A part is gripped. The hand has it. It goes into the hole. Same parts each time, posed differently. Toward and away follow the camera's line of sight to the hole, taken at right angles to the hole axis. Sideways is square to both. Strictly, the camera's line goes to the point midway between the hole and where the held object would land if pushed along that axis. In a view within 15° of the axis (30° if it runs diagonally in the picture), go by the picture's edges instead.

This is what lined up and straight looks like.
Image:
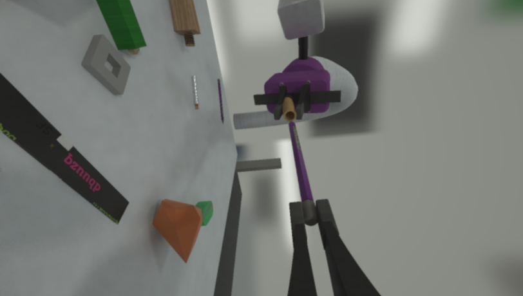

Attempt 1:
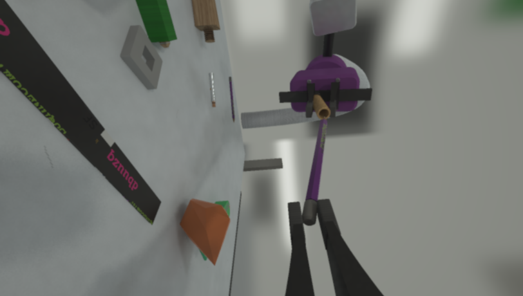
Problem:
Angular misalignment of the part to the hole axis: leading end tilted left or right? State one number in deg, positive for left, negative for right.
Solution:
-14

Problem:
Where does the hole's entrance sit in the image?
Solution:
(323, 113)

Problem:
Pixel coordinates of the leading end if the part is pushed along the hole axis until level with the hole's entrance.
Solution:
(322, 113)

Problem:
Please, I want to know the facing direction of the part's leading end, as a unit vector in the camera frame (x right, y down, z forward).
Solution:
[0.27, -0.54, 0.80]

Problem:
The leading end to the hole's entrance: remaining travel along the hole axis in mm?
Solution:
9.4 mm

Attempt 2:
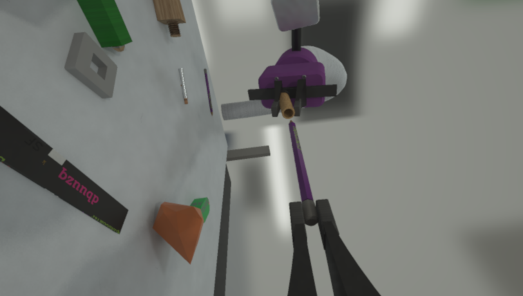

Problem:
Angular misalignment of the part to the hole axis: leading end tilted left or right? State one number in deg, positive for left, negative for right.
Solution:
-3

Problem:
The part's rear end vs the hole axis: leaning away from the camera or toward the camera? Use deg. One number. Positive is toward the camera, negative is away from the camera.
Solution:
5

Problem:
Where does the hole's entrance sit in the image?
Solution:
(288, 113)

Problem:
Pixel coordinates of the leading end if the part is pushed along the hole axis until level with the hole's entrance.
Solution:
(289, 115)

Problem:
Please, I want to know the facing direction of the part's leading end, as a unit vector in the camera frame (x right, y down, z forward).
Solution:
[0.00, -0.53, 0.85]

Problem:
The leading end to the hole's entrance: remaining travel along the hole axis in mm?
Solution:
10.0 mm

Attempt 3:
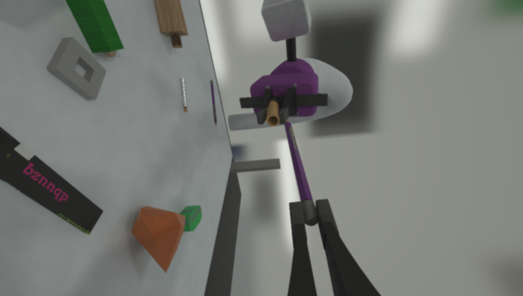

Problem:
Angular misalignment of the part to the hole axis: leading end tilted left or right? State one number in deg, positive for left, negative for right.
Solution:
2

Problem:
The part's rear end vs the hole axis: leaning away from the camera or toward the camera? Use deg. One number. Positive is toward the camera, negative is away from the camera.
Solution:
0

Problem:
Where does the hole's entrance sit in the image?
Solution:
(273, 120)

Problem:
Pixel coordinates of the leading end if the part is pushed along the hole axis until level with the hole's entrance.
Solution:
(286, 119)

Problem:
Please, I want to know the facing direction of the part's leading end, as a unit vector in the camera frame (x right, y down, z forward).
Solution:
[-0.04, -0.52, 0.85]

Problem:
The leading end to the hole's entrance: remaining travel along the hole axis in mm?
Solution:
Can't tell exactly from this far: probably 0 to 6 mm. A closer look would help.

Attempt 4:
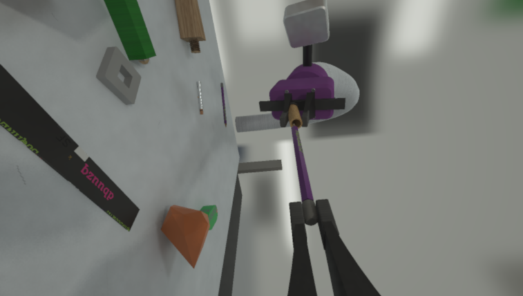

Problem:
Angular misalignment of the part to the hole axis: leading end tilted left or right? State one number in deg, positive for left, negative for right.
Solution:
-1

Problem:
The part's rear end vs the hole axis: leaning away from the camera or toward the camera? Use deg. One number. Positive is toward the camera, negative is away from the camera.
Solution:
2

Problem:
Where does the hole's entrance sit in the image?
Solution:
(296, 123)

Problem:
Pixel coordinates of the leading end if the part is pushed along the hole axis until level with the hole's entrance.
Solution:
(292, 120)

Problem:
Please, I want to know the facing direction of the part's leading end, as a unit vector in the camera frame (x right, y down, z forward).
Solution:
[0.02, -0.49, 0.87]

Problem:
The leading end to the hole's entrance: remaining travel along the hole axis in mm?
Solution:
Can't tell exactly from this far: probably 0 to 15 mm. A closer look would help.

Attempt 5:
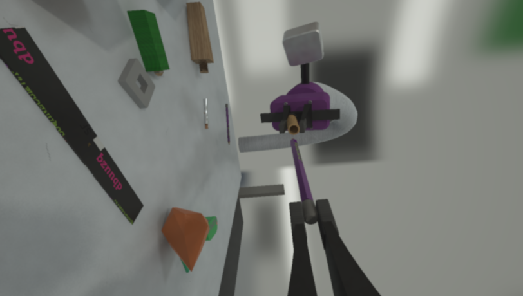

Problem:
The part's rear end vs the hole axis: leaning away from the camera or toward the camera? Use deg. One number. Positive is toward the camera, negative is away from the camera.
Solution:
2

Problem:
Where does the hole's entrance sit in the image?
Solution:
(293, 129)

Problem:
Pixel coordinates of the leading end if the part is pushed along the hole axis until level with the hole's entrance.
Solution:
(291, 130)

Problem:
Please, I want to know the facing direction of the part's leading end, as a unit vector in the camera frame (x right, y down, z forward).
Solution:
[0.02, -0.37, 0.93]

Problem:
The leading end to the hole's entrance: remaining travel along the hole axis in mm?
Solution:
Can't tell exactly from this far: probably 4 to 29 mm. A closer look would help.

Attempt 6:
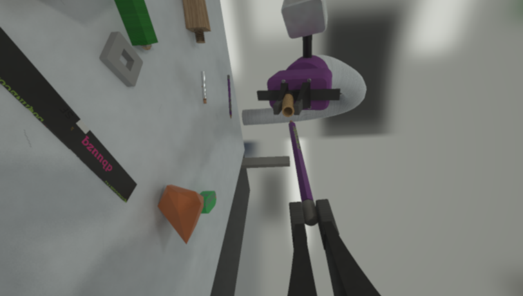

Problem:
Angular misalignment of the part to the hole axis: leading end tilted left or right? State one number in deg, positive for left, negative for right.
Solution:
4

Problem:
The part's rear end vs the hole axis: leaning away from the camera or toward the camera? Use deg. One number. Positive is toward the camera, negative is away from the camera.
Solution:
0

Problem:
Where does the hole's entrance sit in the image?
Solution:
(288, 111)

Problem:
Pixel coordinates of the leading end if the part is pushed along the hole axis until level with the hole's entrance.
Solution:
(290, 111)

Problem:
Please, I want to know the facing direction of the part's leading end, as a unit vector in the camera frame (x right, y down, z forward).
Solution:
[0.00, -0.53, 0.85]

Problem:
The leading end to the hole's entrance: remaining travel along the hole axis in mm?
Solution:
Can't tell exactly from this far: probably 4 to 28 mm. A closer look would help.

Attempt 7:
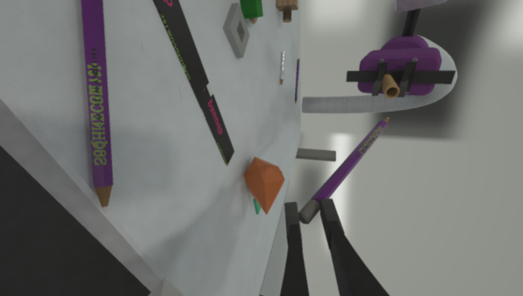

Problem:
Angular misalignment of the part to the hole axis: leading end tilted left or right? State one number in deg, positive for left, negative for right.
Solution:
-22

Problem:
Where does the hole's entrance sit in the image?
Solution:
(391, 92)

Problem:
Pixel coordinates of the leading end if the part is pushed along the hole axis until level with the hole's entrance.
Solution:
(380, 97)

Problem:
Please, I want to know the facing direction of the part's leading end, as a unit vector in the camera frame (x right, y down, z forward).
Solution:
[0.66, -0.49, 0.57]

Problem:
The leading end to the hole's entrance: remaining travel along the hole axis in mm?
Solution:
Can't tell exactly from this far: probably 29 to 55 mm. A closer look would help.
